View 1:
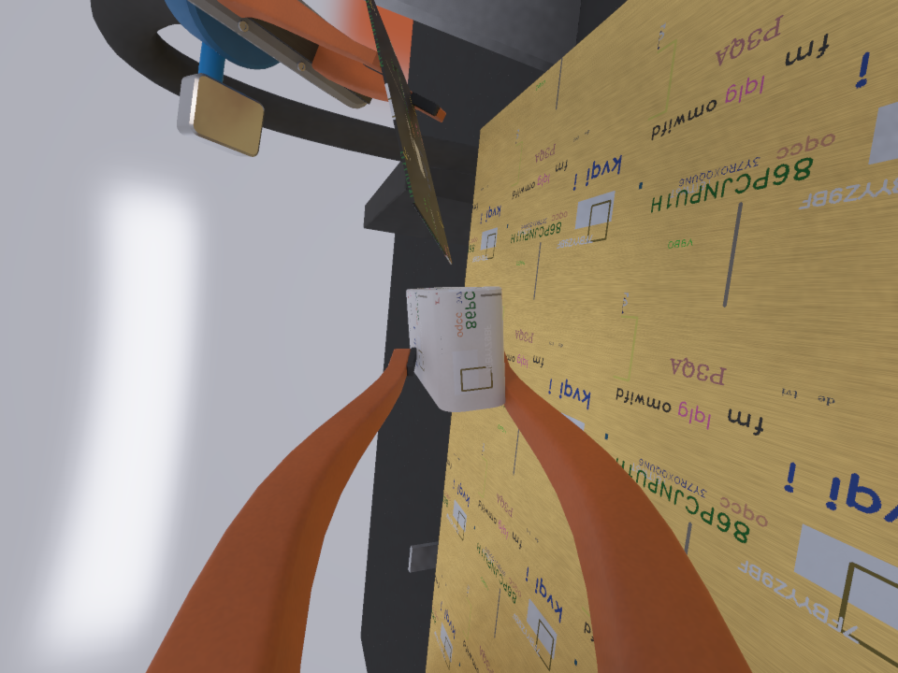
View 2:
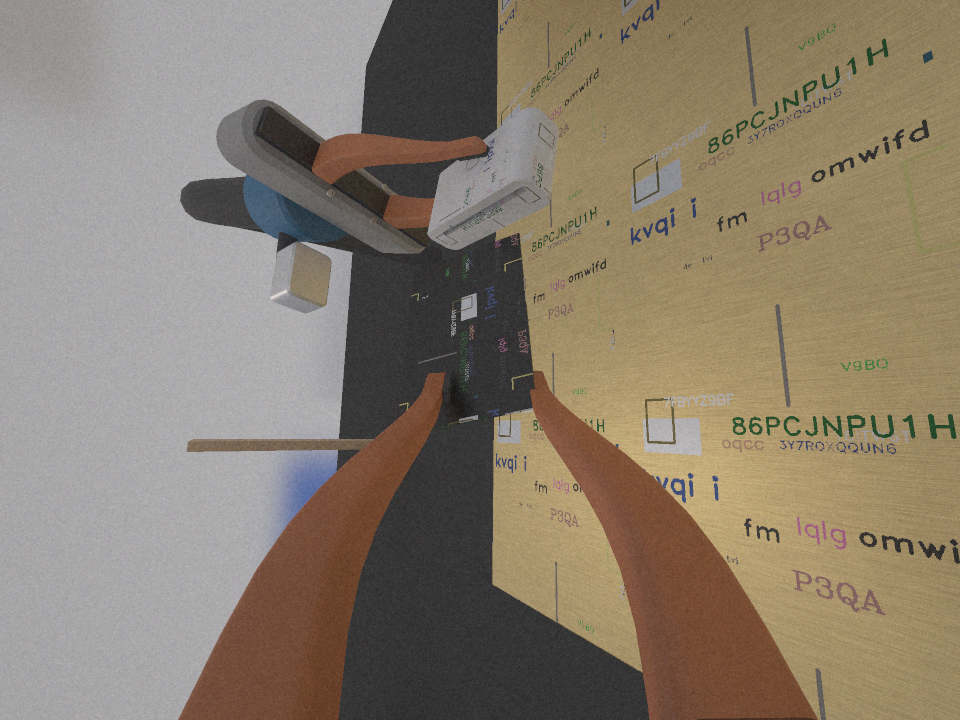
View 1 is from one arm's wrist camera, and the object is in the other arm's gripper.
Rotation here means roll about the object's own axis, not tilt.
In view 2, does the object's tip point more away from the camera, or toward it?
Away
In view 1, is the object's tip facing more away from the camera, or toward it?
Toward
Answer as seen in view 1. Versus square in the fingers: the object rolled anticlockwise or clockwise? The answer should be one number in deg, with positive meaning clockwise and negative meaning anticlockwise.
23.2
